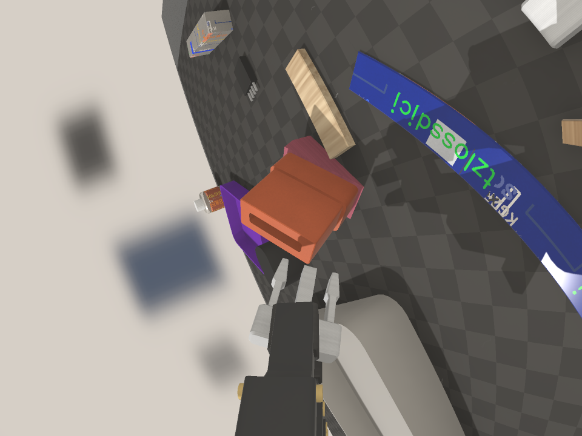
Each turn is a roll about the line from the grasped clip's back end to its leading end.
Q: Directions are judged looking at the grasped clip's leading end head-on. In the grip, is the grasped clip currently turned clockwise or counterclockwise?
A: Counterclockwise
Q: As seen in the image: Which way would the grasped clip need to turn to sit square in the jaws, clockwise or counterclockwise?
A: Counterclockwise
